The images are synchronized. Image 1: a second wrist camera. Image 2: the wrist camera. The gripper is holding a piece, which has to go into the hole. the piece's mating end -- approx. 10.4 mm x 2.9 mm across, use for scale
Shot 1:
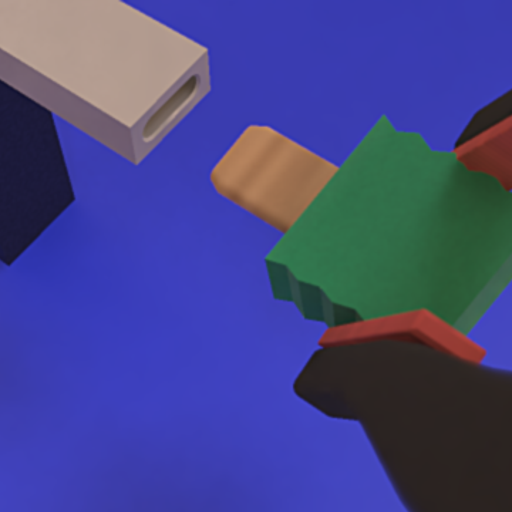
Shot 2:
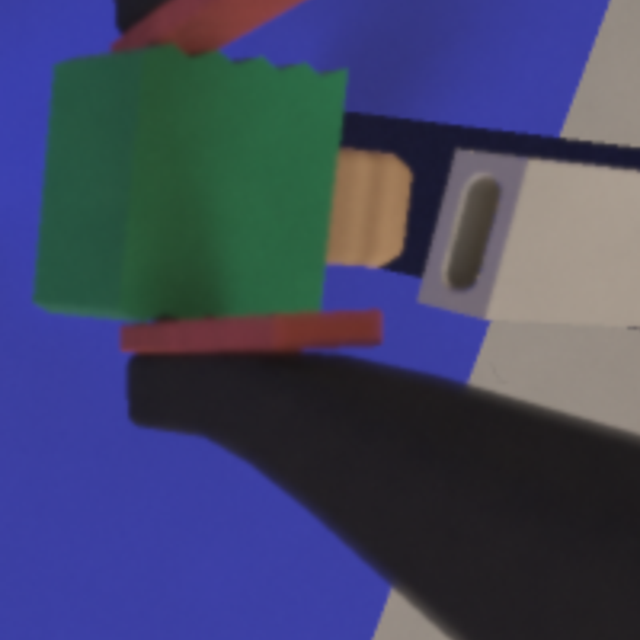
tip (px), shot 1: (231, 153)
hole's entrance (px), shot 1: (171, 108)
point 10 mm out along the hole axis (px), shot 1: (231, 143)
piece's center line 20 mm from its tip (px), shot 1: (363, 232)
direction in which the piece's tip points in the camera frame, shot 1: [-0.71, -0.57, 0.40]
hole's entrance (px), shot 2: (470, 233)
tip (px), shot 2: (395, 211)
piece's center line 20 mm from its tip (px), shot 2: (232, 196)
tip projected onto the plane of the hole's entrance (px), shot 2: (479, 219)
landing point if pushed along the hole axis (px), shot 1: (164, 112)

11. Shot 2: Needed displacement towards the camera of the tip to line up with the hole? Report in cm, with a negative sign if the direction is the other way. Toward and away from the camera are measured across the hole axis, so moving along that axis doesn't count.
-0.07

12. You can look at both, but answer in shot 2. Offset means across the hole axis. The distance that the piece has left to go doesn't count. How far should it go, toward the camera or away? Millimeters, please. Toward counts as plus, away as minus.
-0.7 mm

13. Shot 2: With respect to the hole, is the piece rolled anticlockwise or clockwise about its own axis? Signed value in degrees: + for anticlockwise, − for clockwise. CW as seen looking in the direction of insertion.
+9

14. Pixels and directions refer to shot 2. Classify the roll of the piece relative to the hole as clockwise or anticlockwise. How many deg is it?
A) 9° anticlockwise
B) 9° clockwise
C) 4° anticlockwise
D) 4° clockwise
A

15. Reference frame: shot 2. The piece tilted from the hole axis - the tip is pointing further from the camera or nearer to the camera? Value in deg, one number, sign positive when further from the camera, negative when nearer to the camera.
0

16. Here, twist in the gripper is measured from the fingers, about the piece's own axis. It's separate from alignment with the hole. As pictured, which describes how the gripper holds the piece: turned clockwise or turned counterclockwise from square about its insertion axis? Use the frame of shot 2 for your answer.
It's held turned clockwise from square.

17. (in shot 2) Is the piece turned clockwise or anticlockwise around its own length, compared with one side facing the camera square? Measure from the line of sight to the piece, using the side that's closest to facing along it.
anticlockwise

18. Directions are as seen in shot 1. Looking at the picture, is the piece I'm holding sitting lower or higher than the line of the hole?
lower
